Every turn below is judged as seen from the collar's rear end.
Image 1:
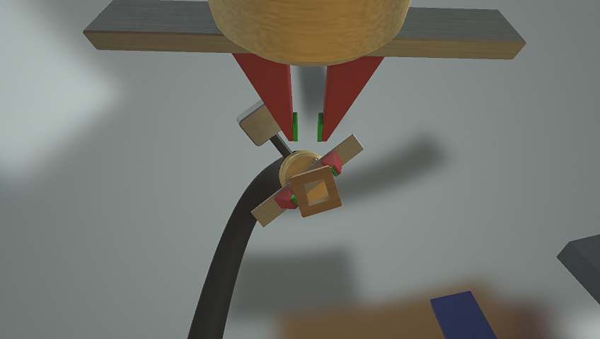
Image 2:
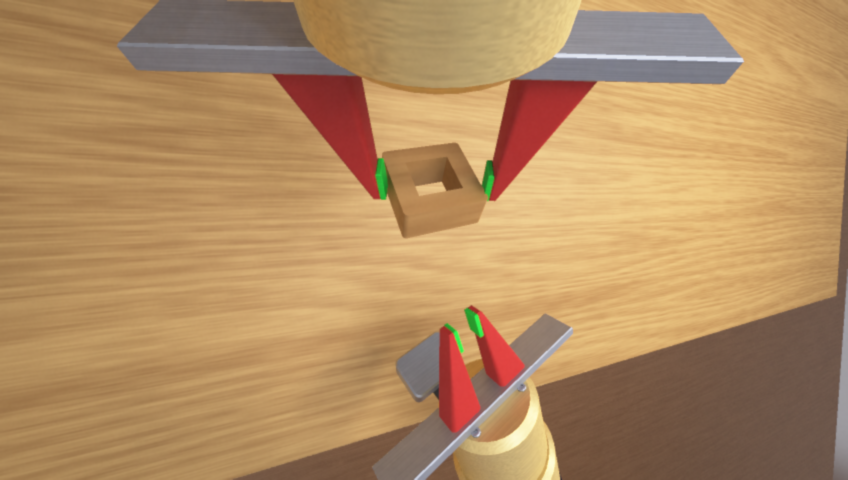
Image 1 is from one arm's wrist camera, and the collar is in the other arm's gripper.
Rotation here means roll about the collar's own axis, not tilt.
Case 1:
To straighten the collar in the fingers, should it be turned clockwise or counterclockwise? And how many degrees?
clockwise, 20°
